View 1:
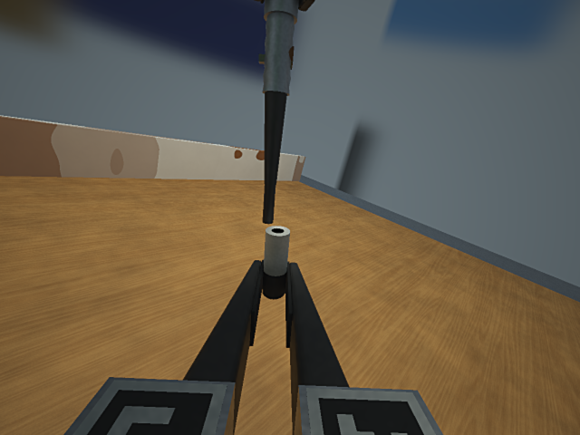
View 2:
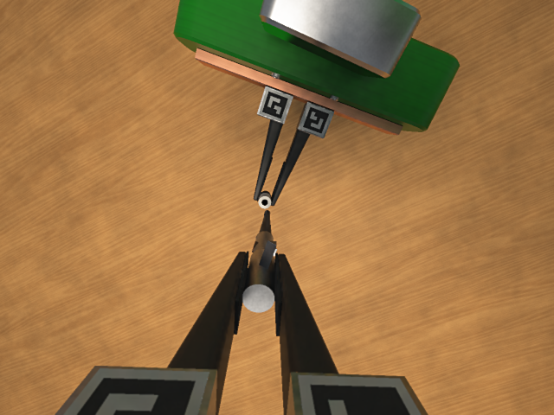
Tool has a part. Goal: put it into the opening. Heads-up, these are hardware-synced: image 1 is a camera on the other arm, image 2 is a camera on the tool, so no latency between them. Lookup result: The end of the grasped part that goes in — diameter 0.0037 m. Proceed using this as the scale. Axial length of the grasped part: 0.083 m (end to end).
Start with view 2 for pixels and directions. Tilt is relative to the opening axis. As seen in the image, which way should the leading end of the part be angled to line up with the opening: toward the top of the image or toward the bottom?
bottom
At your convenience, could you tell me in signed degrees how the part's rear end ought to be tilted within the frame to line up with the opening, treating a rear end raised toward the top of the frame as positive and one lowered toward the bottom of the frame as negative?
+4°
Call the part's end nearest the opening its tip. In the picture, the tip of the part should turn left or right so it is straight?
left
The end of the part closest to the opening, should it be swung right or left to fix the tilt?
It should be swung left.
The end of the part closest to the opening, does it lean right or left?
It leans right.
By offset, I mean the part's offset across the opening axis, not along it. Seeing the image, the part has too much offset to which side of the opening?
The right
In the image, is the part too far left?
No
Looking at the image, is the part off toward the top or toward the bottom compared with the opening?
It's off toward the bottom of the image.
